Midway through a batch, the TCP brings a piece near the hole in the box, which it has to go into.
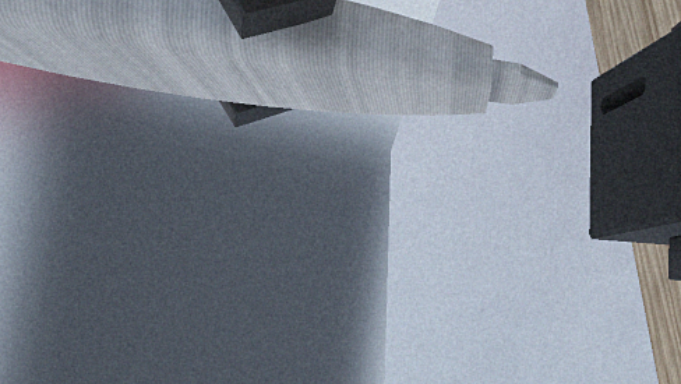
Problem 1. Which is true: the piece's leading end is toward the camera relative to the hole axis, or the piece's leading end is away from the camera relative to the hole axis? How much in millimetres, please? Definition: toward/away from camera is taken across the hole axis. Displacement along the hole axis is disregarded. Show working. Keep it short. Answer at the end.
Tip at (555, 90), hole at (622, 96)
Gap along the axis ≈ 6.9 mm
Pushed straight in, it lands at (599, 99)
Its miss has a component of 21.9 px away from the camera
Scale that way ≈ 2.99 px/mm
Offset = 21.9 / 2.99 = 7.3 mm
=> Away, 7.3 mm

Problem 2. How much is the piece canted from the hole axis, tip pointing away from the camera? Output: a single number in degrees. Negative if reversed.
-14

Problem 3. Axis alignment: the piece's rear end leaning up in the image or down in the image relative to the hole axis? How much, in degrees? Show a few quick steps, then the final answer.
Tip at (555, 90)
50 mm back along its center line: (130, 29)
If it were straight, that would be at (100, 4)
The difference has a component of 21.3 px down in the image
At about 9.41 px/mm, that's 21.3 / 9.41 = 2.3 mm
Its rear end leans asin(2.3 / 50) = 3° that way, so its tip points up in the image
=> Down, 3°

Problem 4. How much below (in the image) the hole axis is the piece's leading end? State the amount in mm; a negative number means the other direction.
+1.0

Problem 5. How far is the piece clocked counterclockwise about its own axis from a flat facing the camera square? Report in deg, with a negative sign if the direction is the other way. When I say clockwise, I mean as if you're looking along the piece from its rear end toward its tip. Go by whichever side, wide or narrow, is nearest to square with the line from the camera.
+19

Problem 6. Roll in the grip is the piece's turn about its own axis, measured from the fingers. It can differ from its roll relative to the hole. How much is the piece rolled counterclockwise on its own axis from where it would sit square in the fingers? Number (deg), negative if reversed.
-4

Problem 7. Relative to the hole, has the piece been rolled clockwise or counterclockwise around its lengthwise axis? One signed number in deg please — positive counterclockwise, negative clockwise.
+2
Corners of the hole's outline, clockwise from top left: (601, 98), (645, 74), (645, 93), (601, 116)
